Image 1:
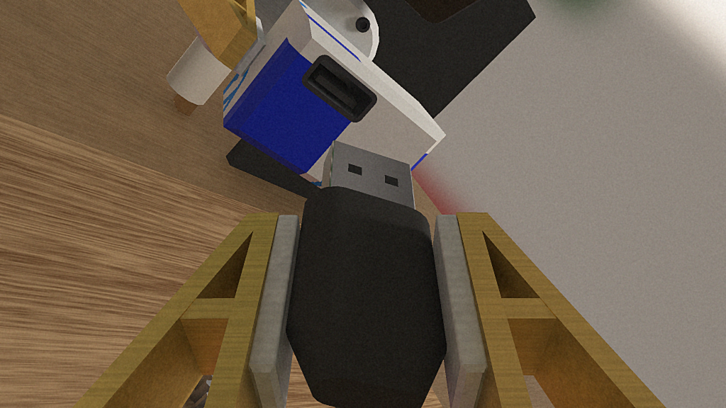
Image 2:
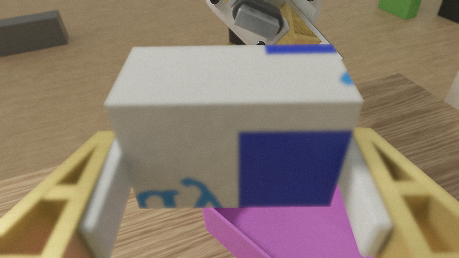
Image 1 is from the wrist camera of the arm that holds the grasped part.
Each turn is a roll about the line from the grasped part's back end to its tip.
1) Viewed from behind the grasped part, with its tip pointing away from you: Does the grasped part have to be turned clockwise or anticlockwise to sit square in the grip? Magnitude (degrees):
21° anticlockwise
